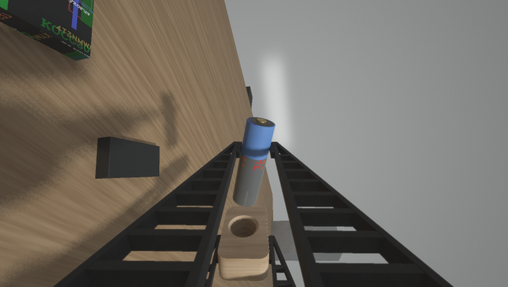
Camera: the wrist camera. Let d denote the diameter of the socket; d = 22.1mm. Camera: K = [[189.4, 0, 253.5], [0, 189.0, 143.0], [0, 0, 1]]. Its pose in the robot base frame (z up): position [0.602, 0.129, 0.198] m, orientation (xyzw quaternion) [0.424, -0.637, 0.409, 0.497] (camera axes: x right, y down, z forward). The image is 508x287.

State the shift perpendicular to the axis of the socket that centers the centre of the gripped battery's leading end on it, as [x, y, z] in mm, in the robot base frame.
[0.0, 7.9, 0.3]
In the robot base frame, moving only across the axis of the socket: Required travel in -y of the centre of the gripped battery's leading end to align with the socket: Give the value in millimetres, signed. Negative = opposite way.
-7.9
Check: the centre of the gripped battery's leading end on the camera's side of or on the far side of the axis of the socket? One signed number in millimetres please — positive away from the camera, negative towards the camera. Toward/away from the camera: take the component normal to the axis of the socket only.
7.8
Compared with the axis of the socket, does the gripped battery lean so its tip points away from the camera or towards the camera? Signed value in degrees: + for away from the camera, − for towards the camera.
7
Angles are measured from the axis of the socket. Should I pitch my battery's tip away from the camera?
No.
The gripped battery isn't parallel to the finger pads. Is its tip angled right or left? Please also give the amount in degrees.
11 degrees left
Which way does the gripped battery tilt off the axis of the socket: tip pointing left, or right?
Left
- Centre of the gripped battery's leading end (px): (244, 198)
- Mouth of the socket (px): (243, 225)
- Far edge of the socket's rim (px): (243, 216)
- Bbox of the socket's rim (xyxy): [230, 216, 256, 235]
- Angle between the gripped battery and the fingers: 84 degrees
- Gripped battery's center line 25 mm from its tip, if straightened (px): (244, 171)
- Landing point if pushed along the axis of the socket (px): (244, 219)
